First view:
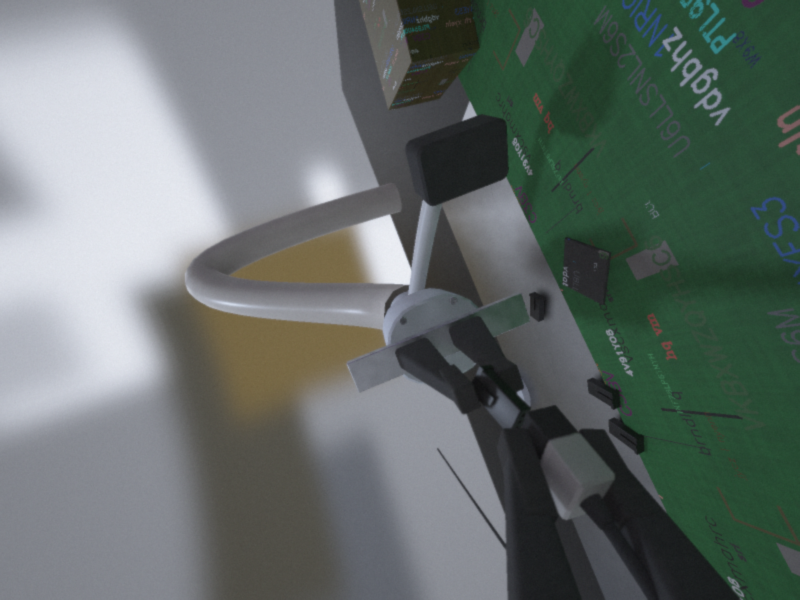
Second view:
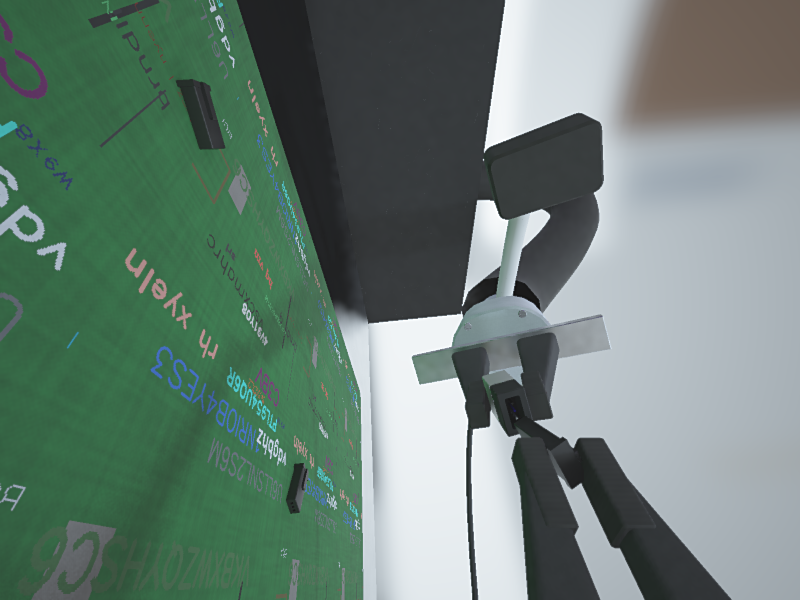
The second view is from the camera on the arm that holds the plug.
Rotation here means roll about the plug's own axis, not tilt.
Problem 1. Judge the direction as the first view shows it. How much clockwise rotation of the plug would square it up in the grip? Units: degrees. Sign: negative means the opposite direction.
-30
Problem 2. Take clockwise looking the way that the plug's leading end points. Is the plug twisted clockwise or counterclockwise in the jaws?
counterclockwise
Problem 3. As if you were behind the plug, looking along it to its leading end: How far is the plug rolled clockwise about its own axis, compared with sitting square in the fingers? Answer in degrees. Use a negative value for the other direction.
-30
